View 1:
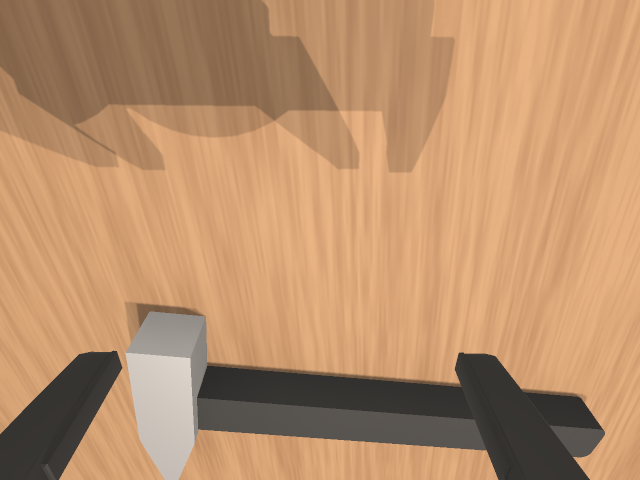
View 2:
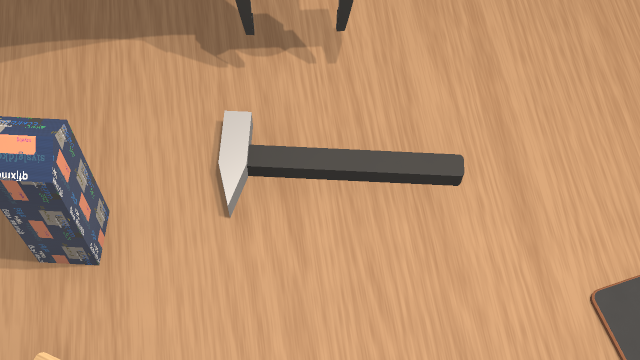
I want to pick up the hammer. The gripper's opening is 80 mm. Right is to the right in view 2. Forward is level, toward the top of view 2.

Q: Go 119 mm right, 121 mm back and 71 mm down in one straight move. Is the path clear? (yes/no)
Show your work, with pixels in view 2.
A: Path of the gripper's tip: (295, 31) to (415, 175)
Height above the table: 81 mm to 10 mm
After 159 mm, a finger hits the hammer at (439, 155).
Answer: no
